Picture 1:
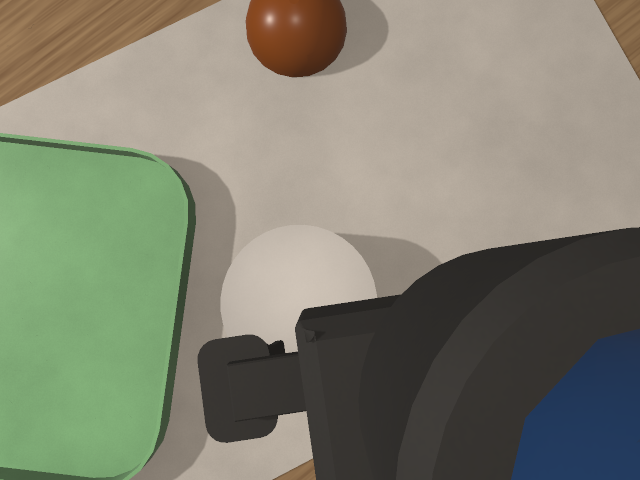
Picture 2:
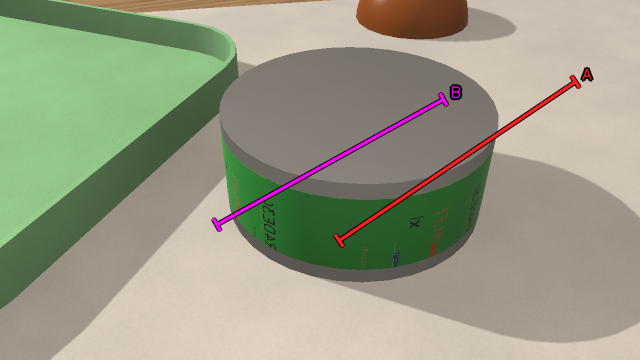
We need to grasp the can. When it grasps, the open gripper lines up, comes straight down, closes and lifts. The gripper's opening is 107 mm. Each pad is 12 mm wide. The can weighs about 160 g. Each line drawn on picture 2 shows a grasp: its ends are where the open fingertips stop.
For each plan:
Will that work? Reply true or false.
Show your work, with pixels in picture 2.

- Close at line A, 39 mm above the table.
Open fingertips: (339, 240) and (575, 81)
Way in: clear.
Between the pads: nothing. They close 4 mm short of it.
Answer: false
